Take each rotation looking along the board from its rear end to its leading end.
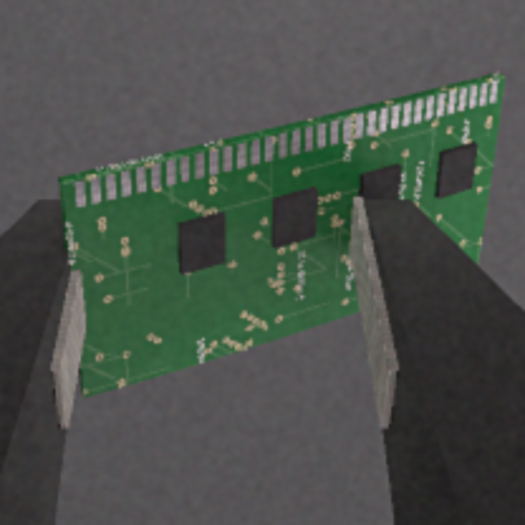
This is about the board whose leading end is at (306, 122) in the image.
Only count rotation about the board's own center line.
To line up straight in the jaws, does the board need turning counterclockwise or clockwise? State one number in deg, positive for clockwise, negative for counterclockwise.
-26
